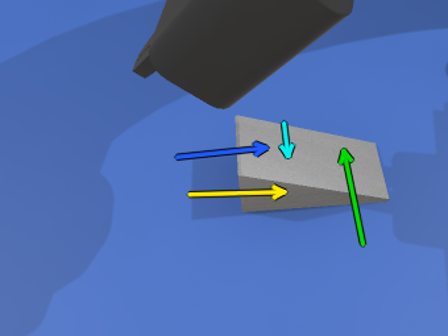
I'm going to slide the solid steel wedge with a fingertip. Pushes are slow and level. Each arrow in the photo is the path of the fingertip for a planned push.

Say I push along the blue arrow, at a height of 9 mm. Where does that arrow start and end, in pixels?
From (177, 157) to (266, 147)

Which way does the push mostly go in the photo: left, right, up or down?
right

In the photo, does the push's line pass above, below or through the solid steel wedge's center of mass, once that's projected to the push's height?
Above it

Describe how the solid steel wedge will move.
It slides, and turns clockwise by about 20° (seen from above).
